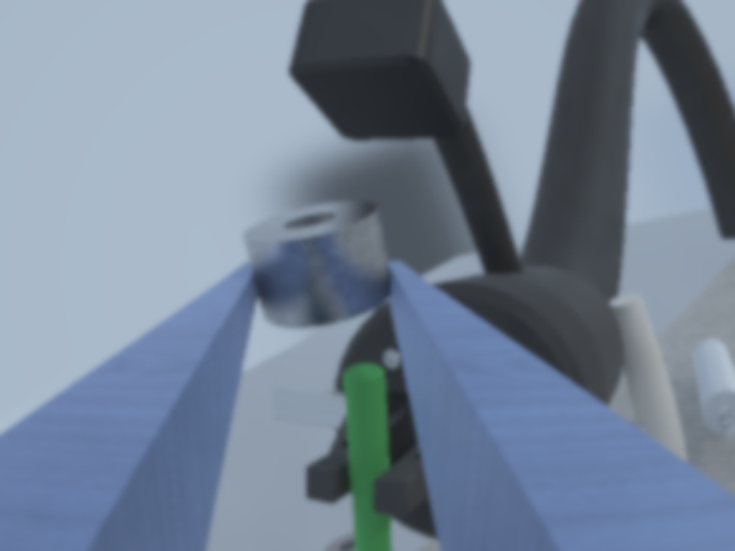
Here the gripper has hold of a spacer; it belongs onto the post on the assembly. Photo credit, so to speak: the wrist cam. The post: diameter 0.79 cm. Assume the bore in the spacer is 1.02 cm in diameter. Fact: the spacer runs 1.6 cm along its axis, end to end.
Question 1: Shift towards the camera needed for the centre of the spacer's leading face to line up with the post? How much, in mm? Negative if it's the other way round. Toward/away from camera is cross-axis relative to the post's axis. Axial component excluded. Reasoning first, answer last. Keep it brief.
Leading end at (327, 301), post at (363, 369)
Gap along the axis ≈ 12.9 mm
Pushed straight on, it lands at (332, 364)
Its miss has a component of 7.1 px further from the camera
Scale that way ≈ 1.8 px/mm
Offset = 7.1 / 1.8 = 3.9 mm
Answer: 3.9
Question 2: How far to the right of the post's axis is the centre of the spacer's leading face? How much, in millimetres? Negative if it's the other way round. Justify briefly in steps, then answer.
Leading end at (327, 301), post at (363, 369)
Gap along the axis ≈ 12.9 mm
Pushed straight on, it lands at (332, 364)
Its miss has a component of 30.5 px to the left
Scale that way ≈ 5.12 px/mm
Offset = 30.5 / 5.12 = 6.0 mm
Answer: -6.0
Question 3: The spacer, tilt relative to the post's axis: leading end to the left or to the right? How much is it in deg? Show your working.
Leading end at (327, 301)
10 mm back along its center line: (316, 252)
If it were straight, that would be at (324, 251)
The difference has a component of 7.2 px to the left
At about 5.28 px/mm, that's 7.2 / 5.28 = 1.4 mm
Its back end leans asin(1.4 / 10) = 8° that way, so its leading end points to the right
Answer: 8° right
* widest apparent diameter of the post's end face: 33 px
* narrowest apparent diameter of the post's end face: 12 px
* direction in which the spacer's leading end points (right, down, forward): [0.21, 0.94, 0.28]
